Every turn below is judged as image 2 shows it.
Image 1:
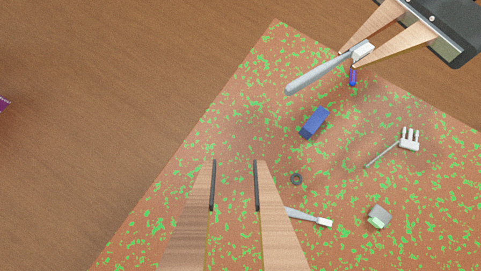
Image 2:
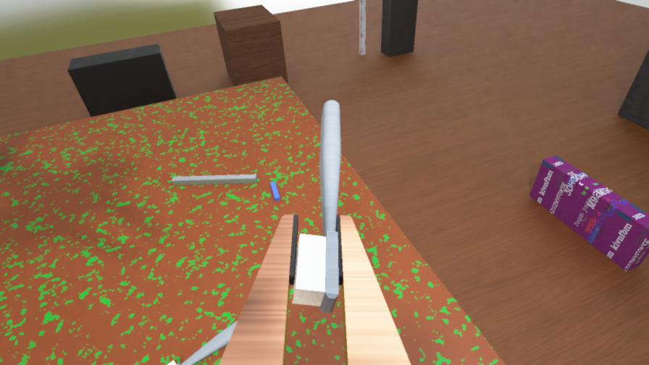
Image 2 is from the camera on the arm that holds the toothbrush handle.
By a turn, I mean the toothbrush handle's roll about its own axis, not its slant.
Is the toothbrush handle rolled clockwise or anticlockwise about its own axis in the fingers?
clockwise
